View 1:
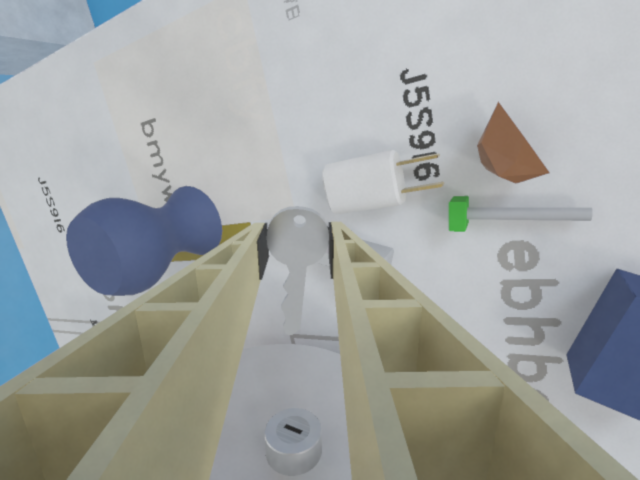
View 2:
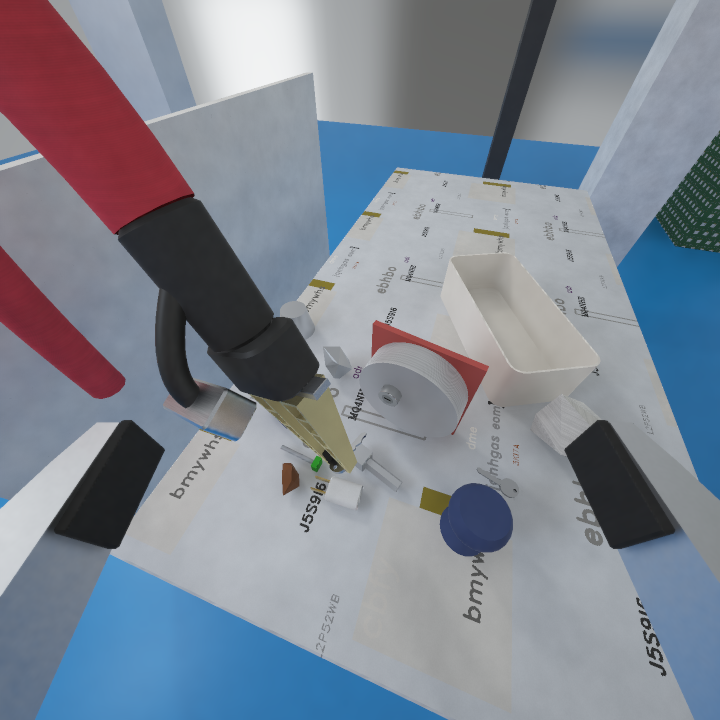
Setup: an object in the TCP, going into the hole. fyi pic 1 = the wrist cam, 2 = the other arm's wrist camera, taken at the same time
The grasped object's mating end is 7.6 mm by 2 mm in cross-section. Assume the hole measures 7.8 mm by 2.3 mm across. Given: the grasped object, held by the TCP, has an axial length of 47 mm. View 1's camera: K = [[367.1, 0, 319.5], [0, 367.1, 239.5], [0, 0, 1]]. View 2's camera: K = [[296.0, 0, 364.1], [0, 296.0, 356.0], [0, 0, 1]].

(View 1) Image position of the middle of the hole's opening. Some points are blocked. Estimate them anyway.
[293, 429]
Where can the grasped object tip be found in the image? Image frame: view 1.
[289, 333]
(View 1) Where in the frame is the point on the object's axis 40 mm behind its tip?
[298, 230]
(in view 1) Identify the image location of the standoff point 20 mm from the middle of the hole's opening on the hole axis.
[291, 389]
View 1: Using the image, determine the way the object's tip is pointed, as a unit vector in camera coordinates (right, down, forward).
[-0.11, 0.92, 0.38]
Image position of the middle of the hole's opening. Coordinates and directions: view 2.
[387, 399]
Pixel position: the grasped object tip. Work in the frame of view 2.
[365, 433]
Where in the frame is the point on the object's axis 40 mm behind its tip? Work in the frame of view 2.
[338, 465]
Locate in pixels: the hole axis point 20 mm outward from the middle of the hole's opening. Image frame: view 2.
[378, 413]
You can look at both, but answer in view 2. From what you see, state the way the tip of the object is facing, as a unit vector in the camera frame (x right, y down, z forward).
[0.62, -0.60, 0.51]
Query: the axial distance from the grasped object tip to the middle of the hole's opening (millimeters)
45.0 mm
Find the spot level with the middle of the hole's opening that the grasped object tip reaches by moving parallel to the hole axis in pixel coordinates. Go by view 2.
[387, 399]
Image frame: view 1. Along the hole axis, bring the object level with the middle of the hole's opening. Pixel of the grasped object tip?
[293, 429]
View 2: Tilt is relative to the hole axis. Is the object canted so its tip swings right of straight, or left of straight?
Right
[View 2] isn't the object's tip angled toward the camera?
yes
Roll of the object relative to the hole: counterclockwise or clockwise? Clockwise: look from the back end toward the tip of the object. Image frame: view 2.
counterclockwise
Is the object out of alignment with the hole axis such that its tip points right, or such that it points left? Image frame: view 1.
left
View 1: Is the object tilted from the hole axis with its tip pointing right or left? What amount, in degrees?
left, 6°
